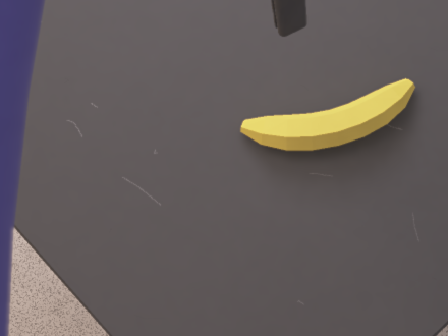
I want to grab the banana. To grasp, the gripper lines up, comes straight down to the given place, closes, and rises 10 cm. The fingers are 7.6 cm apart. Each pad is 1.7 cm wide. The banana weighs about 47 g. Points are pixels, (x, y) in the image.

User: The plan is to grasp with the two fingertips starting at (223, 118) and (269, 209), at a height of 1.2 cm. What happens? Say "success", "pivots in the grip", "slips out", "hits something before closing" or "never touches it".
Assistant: never touches it
